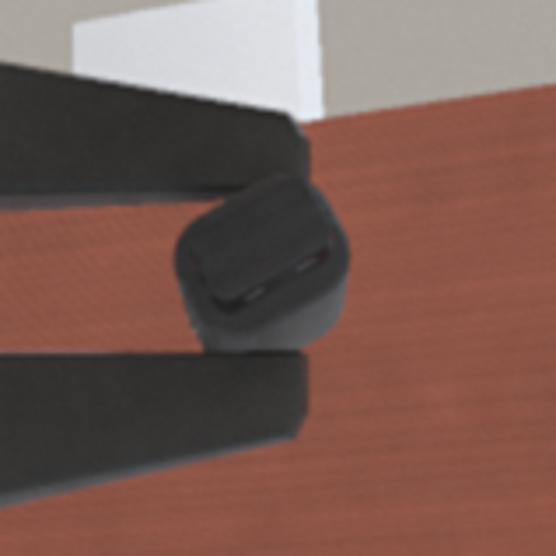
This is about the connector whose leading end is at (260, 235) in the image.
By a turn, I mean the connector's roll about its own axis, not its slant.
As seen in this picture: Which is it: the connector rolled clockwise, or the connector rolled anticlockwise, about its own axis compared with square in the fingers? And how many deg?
30.1° anticlockwise
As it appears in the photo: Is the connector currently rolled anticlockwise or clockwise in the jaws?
anticlockwise
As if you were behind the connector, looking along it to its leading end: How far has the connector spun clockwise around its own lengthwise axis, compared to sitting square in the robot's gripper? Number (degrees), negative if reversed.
30.1
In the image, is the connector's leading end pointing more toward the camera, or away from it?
toward
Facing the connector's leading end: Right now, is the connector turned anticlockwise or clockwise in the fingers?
anticlockwise
